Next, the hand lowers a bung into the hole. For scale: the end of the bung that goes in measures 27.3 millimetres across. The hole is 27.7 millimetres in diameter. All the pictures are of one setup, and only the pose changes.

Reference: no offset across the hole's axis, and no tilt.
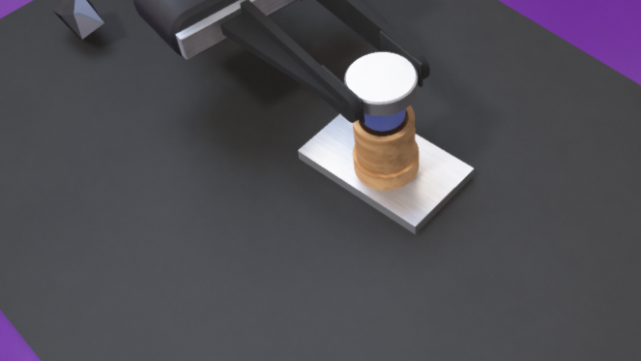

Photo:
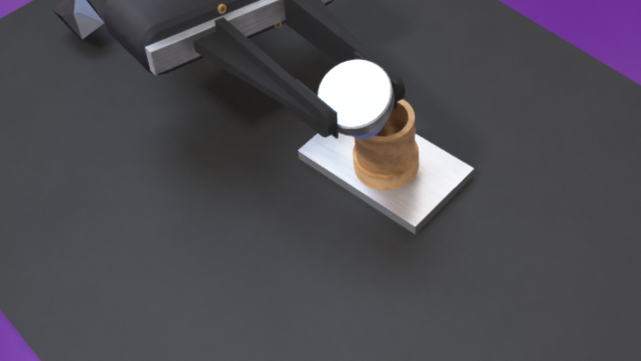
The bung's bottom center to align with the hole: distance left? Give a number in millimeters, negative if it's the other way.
-11
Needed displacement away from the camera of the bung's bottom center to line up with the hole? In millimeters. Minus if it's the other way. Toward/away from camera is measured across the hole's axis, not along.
+11
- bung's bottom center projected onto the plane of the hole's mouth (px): [365, 134]
